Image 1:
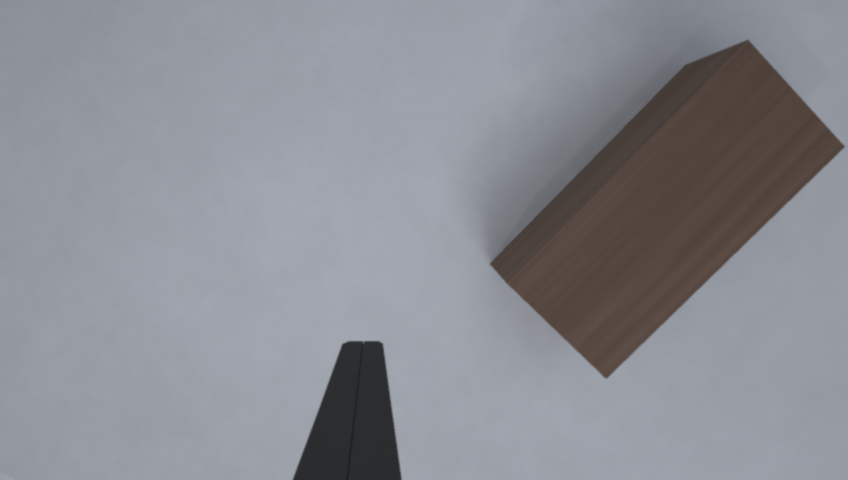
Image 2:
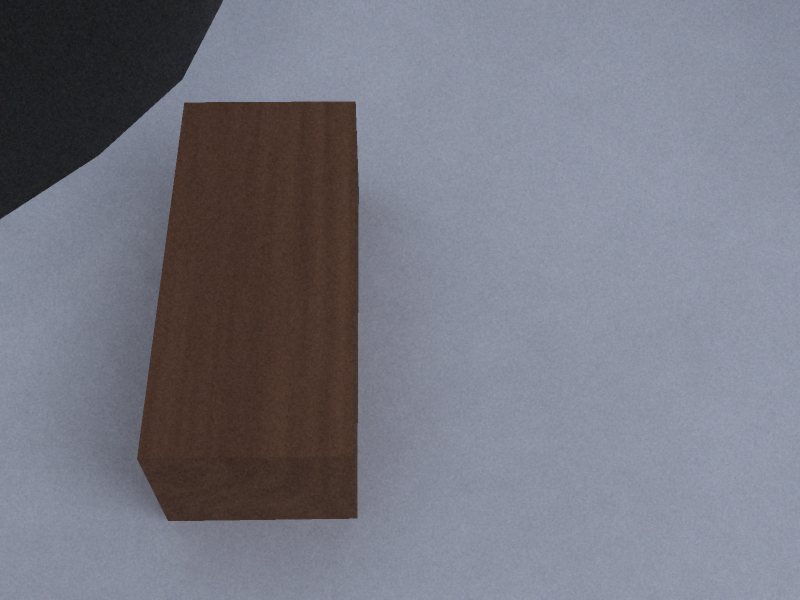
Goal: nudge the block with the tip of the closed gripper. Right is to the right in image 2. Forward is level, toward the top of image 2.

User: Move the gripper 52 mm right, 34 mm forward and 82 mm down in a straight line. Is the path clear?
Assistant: No.
